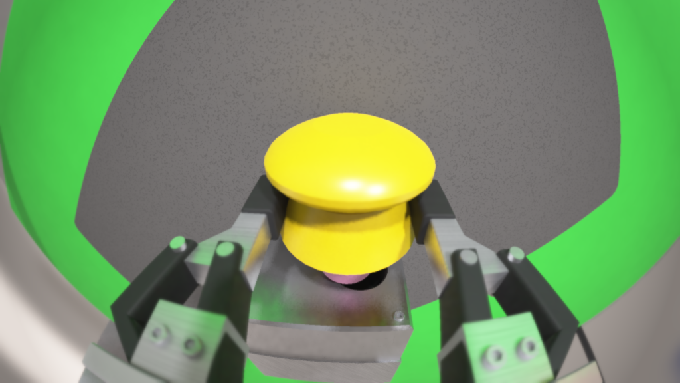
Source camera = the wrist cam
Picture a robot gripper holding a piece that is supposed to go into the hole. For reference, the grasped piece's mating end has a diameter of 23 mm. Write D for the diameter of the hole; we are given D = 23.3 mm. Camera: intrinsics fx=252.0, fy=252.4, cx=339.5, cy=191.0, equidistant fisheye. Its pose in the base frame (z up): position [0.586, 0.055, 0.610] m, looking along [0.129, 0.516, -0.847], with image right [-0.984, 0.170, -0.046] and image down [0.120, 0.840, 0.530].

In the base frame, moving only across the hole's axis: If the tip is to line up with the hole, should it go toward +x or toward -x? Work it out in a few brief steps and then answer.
Move to the right ≈ 6.0 mm, along [-0.99, 0.15, 0.01]
Move away from the viewer ≈ 0.0 mm, along [0.00, 0.00, -1.00]
x: 6.0 × -0.99 + 0.0 × 0.0 = -5.9 mm
Final answer: -x

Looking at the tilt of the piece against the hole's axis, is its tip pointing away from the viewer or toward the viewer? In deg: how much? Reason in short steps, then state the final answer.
If it were straight, the piece would be seen about 42° from end-on
It's seen about 40° from end-on
Its tail end leans 42 - 40 = 2° toward the viewer, so its tip points away from the viewer
Final answer: 2 deg away

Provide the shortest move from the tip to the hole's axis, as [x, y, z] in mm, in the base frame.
[-6.0, 0.9, 0.0]

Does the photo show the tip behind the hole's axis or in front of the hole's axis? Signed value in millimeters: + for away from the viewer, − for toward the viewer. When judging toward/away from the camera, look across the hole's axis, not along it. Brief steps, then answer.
Tip at (346, 263), hole at (360, 268)
Gap along the axis ≈ 2.9 mm
Pushed straight in, it lands at (346, 268)
Its miss has a component of 0.0 px away from the viewer
Scale that way ≈ 1.67 px/mm
Offset = 0.0 / 1.67 = 0.0 mm
Final answer: 0.0

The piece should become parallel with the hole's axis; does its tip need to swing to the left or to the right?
Right

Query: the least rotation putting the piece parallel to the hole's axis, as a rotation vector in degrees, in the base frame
[2, 0, 2]

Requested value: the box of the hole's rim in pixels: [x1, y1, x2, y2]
[334, 250, 385, 288]

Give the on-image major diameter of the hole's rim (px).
52

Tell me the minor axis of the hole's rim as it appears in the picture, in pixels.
39

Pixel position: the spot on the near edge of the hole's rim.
(360, 288)

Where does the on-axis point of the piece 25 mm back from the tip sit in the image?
(348, 221)

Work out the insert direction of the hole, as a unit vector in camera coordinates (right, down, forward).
[0.03, 0.85, 0.53]

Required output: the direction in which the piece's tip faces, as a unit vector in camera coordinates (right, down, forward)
[0.00, 0.83, 0.56]

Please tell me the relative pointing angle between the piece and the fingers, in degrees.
90
